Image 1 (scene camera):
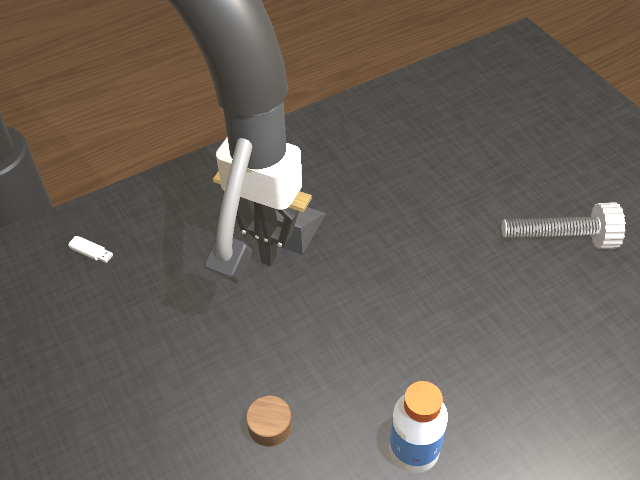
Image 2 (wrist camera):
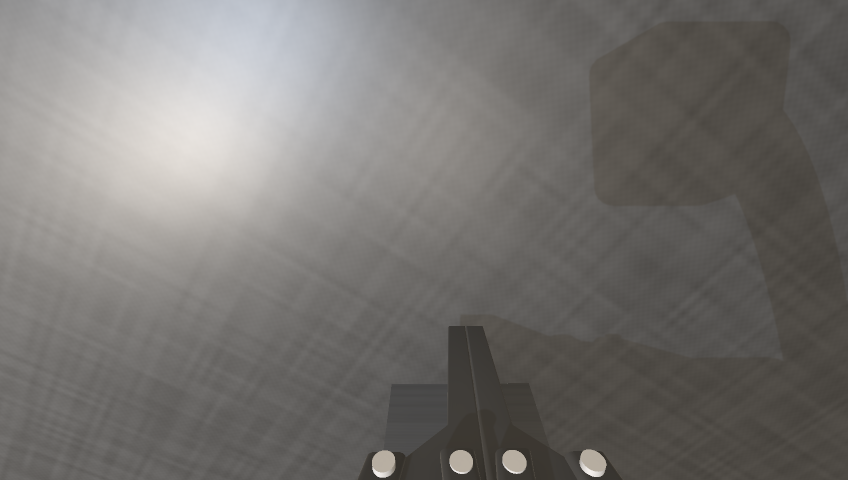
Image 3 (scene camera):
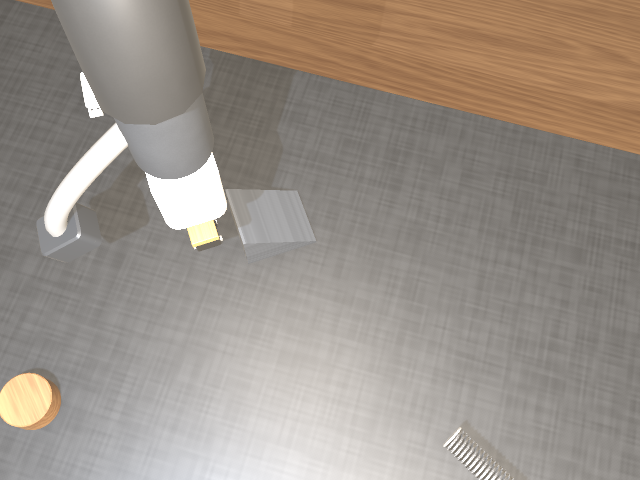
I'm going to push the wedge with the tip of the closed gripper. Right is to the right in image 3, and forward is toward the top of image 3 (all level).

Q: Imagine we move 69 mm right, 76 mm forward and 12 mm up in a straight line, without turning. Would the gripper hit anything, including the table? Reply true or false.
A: true
